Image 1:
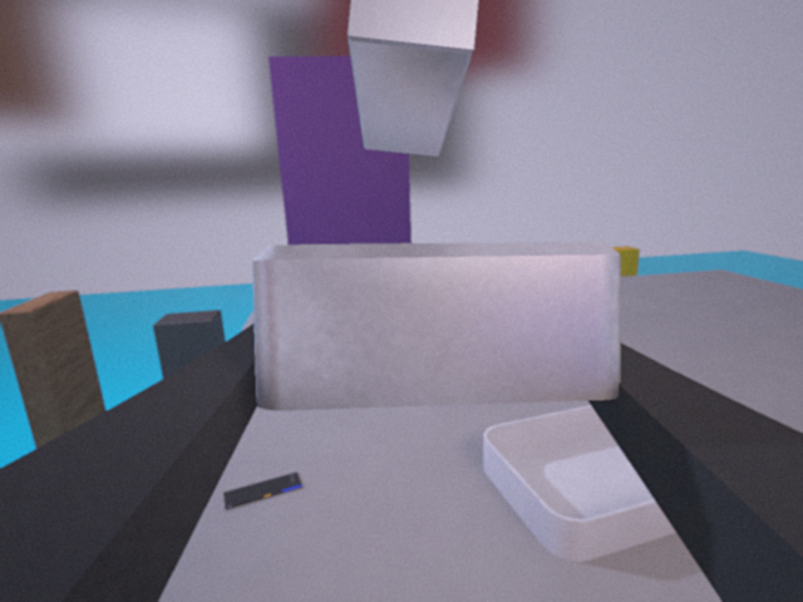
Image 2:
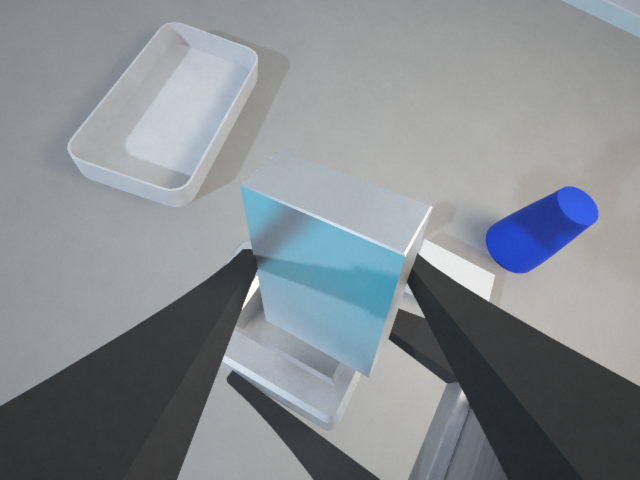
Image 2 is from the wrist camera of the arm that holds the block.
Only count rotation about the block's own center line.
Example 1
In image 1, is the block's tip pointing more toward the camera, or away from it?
Toward
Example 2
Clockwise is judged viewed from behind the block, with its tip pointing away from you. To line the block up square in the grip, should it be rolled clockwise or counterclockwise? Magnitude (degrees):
30 deg counterclockwise
